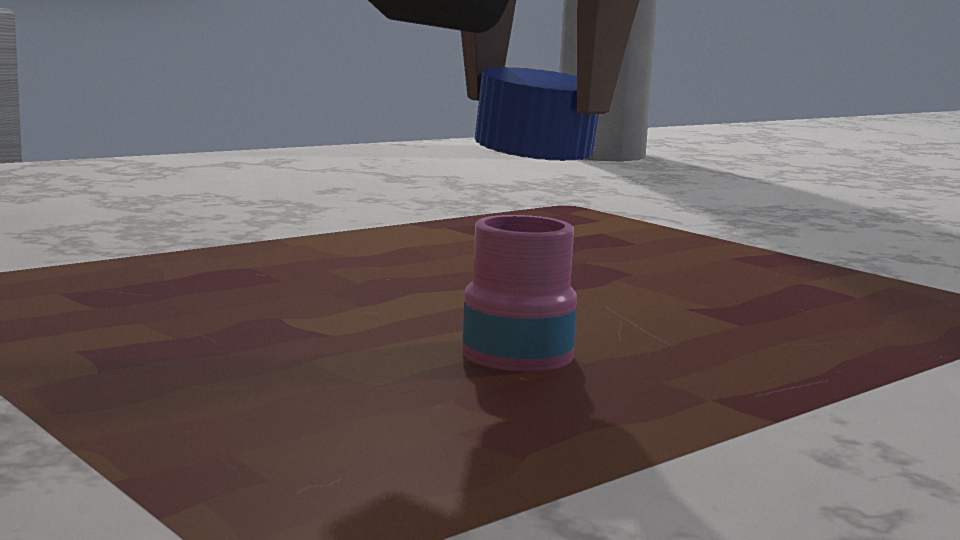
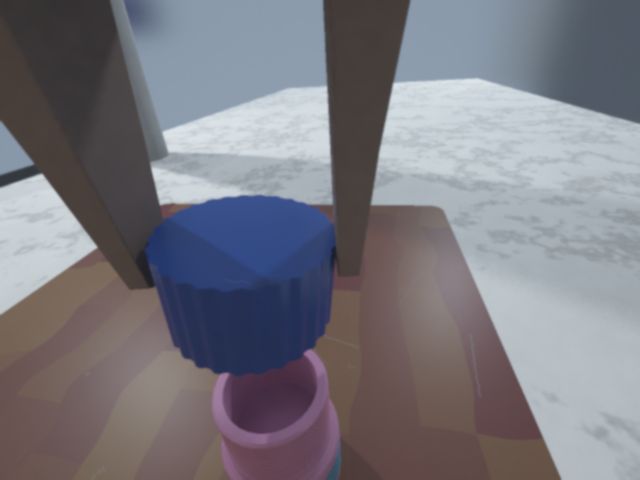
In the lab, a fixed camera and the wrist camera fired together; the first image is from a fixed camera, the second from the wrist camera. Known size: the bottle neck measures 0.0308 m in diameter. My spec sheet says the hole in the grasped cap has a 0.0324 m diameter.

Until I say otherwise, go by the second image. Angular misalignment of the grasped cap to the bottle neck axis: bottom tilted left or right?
left
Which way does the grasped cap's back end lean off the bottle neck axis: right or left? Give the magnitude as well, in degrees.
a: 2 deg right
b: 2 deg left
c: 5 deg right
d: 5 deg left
c
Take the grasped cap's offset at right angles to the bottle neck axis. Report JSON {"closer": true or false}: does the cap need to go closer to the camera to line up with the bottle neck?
{"closer": true}
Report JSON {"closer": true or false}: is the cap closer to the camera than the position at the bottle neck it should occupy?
{"closer": false}
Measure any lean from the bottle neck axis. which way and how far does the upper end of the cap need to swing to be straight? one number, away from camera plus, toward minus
+3°
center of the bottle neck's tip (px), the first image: [524, 224]
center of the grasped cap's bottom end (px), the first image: [533, 146]
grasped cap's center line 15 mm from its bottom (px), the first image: [540, 98]
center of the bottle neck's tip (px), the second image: [270, 384]
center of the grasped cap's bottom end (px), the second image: [253, 306]
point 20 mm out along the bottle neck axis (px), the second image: [258, 331]
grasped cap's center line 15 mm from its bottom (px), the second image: [249, 255]
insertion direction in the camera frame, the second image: [0.06, 0.86, 0.51]
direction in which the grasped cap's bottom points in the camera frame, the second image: [-0.05, 0.85, 0.52]
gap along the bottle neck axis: 23.9 mm
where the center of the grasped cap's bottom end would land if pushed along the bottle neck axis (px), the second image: [268, 370]
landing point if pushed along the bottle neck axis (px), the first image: [529, 221]
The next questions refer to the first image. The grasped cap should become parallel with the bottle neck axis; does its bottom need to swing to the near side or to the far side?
near side
